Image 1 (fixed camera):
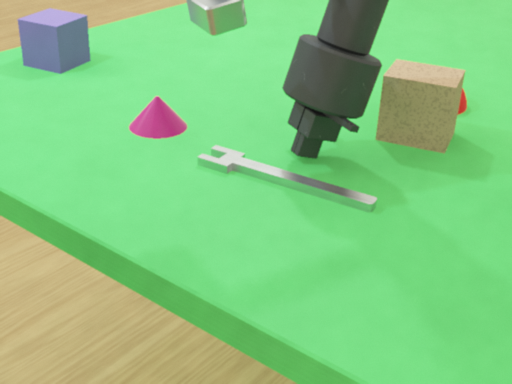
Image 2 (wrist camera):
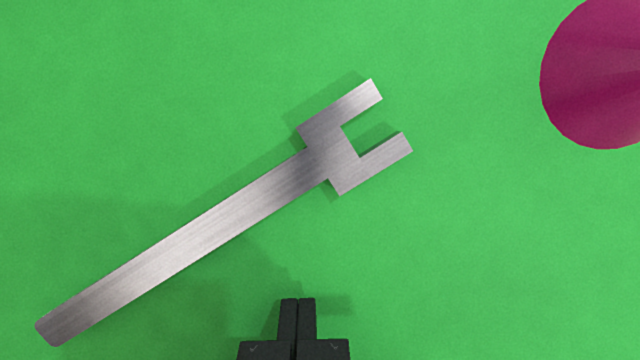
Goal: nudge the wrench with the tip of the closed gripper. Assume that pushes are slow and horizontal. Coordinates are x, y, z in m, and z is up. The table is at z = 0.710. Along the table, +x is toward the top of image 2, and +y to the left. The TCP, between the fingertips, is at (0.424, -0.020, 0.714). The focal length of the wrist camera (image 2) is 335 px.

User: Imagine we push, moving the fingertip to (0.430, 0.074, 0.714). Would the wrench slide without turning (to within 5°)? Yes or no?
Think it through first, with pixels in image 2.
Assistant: The push goes from (299, 315) to (68, 303).
In image 2, it goes mostly left.
The center of mass is at (225, 219).
The push's line passes below the center of mass.
Pushing left, below the center of mass, turns it clockwise.
Answer: No

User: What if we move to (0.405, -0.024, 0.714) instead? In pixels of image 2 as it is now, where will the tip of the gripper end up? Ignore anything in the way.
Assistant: (308, 356)
